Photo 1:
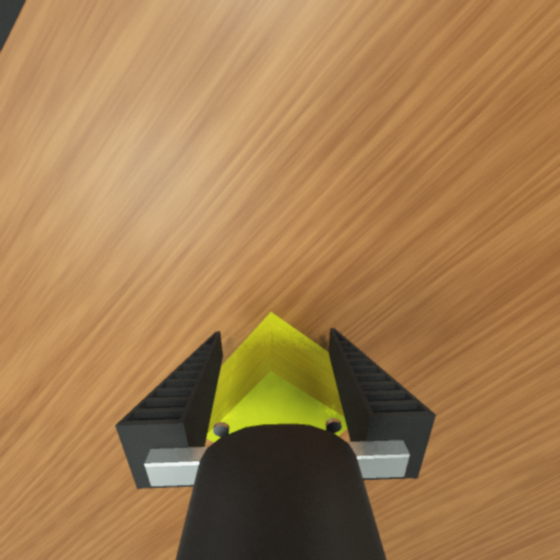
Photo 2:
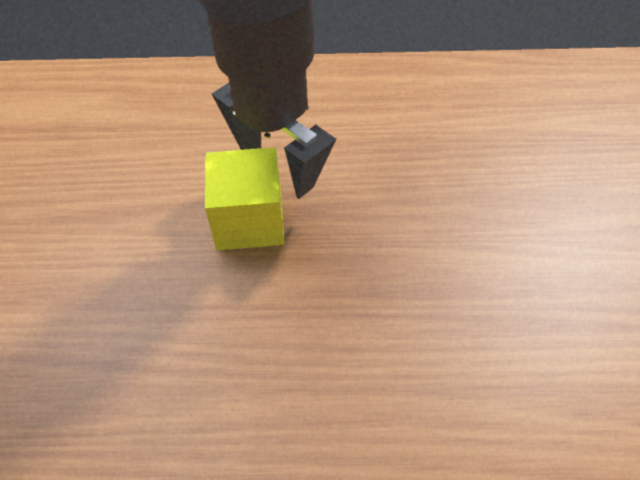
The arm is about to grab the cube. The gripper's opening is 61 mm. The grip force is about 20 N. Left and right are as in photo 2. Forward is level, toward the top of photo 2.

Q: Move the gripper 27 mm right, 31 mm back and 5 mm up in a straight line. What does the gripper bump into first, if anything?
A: The cube
